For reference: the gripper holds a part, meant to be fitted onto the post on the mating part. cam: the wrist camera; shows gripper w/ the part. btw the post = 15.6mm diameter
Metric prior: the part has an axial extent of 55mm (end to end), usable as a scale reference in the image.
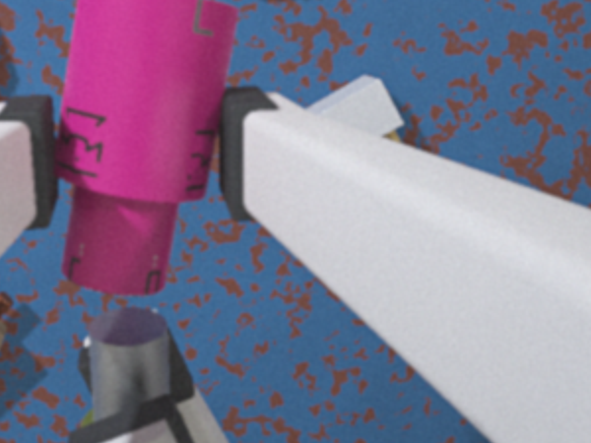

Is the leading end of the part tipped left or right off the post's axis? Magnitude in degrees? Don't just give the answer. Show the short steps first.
Leading end at x=113, y=277
50 mm back along its center line: x=155, y=21
If it were straight, that would be at x=99, y=18
The difference has a component of 56.7 px right
At about 5.46 px/mm, that's 56.7 / 5.46 = 10.4 mm
Its back end leans asin(10.4 / 50) = 12° that way, so its leading end points left
So: left, 12°
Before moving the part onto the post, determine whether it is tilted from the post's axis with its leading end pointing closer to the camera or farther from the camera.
closer
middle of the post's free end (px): x=127, y=325
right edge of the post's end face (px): x=167, y=323
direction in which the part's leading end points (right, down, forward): [-0.16, 0.98, 0.11]
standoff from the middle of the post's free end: 10.0 mm
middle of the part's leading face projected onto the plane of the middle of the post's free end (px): x=115, y=324
